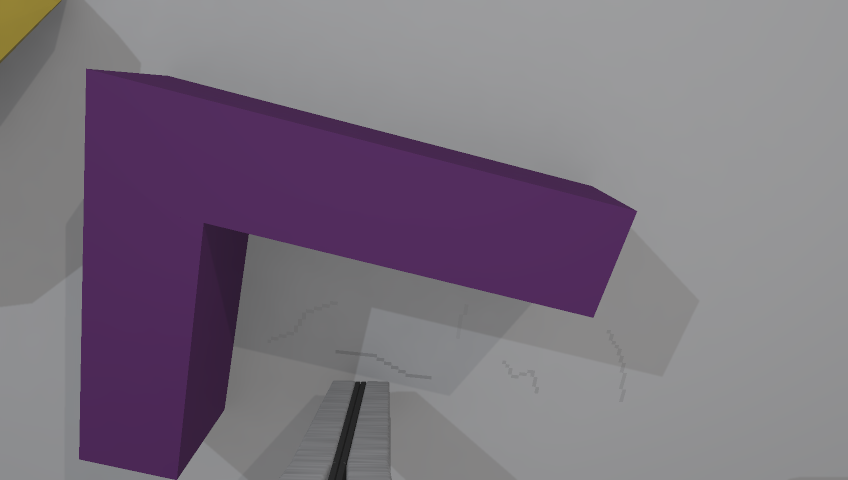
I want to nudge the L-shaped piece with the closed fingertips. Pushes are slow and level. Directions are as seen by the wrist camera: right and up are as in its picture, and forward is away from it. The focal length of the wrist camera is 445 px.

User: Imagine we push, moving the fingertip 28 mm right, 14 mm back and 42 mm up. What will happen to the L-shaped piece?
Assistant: It slides, and turns counterclockwise by about 20° (seen from above).

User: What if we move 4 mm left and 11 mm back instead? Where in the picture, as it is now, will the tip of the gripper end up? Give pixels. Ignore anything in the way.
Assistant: (333, 432)
